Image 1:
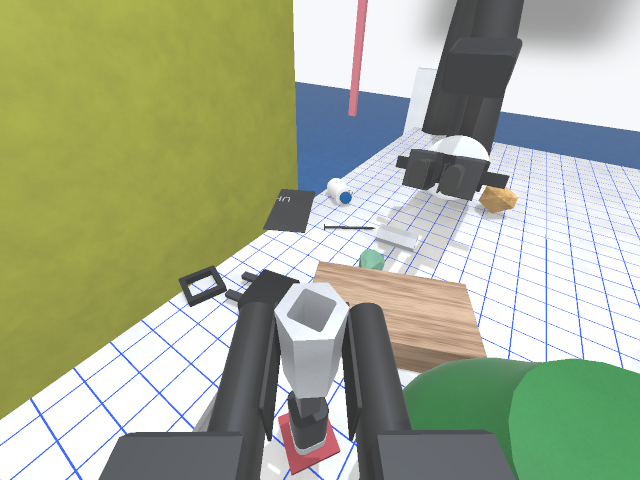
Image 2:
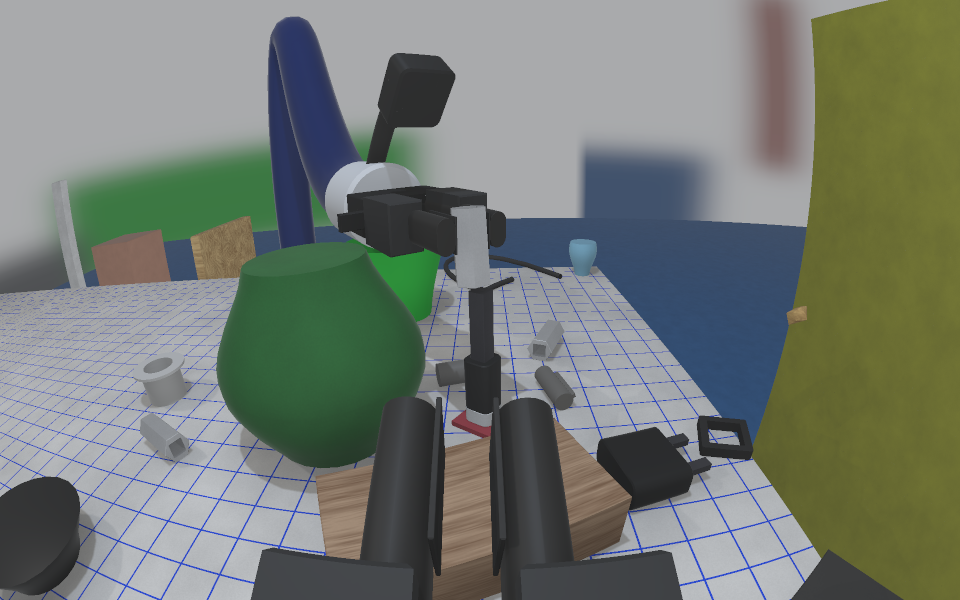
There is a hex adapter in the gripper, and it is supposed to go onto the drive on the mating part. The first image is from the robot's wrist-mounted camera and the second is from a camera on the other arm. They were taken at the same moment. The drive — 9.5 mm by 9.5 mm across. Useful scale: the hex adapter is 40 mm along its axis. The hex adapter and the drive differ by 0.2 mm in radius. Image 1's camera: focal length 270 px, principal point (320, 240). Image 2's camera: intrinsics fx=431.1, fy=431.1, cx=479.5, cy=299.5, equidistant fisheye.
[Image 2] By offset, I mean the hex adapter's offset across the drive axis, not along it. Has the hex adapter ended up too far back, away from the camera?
Yes
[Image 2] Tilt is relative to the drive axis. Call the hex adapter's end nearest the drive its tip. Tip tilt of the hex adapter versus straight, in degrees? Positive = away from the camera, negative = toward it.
-3°
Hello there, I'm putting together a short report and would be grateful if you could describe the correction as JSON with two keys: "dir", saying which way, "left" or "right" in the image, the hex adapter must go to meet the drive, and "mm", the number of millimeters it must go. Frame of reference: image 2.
{"dir": "right", "mm": 3.7}
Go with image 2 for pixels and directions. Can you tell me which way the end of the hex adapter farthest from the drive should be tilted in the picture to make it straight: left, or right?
Right
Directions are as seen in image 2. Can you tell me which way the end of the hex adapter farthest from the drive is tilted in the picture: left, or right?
Left
